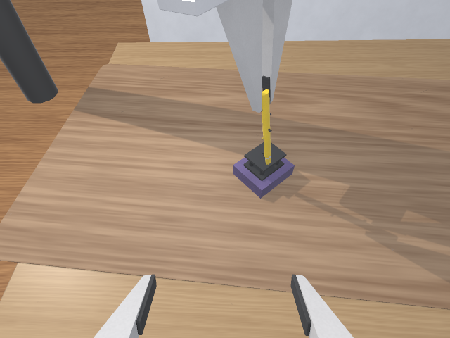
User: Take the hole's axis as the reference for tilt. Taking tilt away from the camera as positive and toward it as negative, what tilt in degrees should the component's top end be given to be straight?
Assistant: +8°
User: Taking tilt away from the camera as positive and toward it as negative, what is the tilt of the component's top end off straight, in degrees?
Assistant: -8°
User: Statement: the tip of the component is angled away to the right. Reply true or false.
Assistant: true
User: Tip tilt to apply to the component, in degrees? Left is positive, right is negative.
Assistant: +7°
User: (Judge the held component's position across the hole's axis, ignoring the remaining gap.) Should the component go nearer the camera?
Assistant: No
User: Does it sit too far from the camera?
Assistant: No.
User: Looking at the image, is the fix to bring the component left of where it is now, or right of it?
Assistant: The fix is to bring it left.
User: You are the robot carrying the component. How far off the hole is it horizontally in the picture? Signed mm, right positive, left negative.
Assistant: +3.7 mm
